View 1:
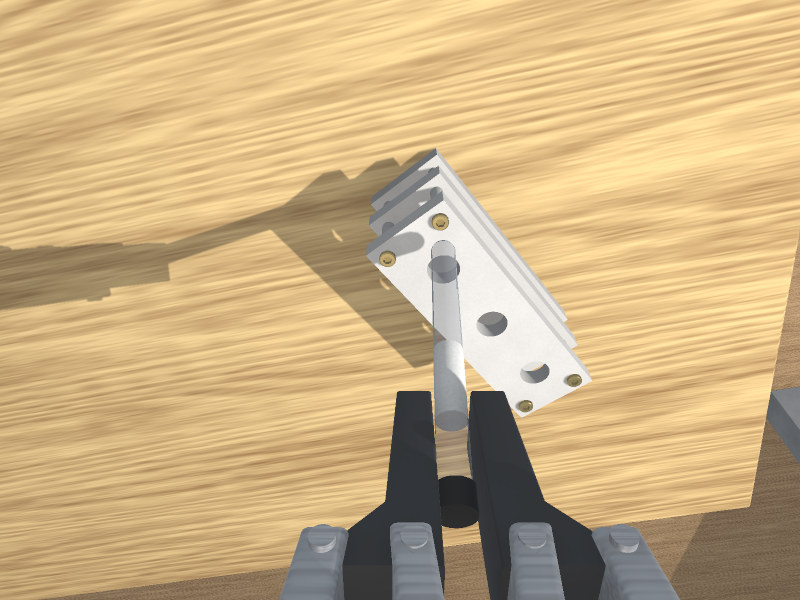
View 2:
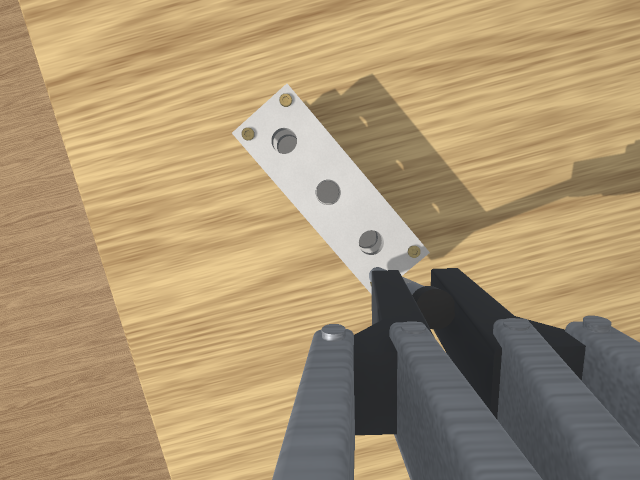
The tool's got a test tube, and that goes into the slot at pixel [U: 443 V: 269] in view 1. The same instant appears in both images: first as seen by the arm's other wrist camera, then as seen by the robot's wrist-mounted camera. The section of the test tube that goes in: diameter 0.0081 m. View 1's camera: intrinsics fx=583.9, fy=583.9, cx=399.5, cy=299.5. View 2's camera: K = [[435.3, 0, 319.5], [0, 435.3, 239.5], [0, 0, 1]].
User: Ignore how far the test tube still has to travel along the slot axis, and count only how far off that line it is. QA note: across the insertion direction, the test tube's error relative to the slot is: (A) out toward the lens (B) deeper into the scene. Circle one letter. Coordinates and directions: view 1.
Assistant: A
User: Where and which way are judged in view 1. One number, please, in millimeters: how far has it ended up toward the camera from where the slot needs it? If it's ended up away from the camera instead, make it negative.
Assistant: +14.2 mm
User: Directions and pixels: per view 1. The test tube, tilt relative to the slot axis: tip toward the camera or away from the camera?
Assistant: Toward
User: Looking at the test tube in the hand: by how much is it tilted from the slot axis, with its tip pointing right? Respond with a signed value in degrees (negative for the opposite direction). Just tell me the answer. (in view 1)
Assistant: 2
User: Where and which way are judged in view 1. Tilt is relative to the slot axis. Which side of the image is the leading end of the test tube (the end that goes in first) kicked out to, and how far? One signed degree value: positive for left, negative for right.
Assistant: -2°
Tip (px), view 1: (443, 249)
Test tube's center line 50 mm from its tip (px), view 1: (448, 357)
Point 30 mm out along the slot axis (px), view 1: (449, 318)
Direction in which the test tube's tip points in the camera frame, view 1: [0.03, -0.65, 0.76]
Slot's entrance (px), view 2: (371, 242)
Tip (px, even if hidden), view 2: (377, 275)
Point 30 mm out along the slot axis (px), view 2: (379, 251)
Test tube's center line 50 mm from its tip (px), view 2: (398, 287)
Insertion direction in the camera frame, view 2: [0.01, -0.11, 0.99]
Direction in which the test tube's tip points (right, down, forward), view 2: [-0.01, 0.00, 1.00]
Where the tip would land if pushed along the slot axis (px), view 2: (374, 271)
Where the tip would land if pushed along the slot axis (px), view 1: (441, 234)
